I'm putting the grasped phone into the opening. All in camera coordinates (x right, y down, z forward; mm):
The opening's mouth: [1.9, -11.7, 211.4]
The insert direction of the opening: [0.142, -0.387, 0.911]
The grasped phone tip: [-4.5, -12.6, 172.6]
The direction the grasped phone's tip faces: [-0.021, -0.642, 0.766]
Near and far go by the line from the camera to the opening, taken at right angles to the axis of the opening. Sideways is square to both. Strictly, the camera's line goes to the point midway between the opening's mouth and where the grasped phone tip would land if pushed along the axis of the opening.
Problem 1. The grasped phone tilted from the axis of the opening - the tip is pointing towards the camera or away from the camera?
towards

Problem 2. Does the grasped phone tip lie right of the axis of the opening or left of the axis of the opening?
left

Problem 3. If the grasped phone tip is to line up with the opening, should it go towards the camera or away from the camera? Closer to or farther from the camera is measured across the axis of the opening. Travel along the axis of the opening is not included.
away

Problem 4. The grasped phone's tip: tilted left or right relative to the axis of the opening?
left
